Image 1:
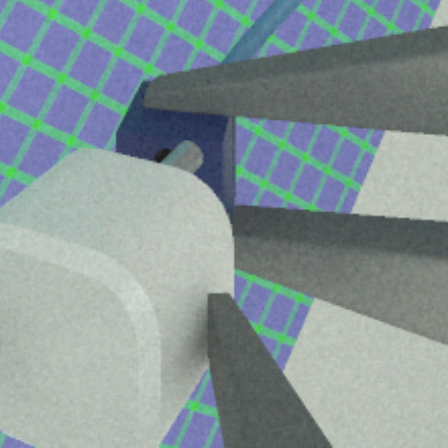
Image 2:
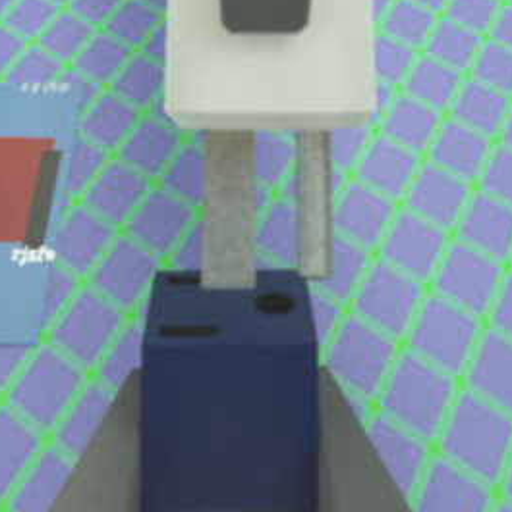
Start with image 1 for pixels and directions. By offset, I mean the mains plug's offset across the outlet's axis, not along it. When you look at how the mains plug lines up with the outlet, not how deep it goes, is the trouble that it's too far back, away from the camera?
No
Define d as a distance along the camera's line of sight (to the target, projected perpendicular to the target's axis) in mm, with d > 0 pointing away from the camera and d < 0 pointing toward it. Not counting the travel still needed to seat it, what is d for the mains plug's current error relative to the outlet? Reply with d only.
-6.1
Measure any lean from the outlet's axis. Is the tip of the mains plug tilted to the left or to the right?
The tip is tilted to the right.
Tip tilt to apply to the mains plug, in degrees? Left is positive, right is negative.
+14.7°
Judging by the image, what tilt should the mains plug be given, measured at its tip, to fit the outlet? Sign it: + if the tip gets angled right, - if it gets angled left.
-14.7°
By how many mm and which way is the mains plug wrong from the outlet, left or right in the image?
3.1 mm right
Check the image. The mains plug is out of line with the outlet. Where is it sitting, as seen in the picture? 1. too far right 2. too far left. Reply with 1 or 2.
1
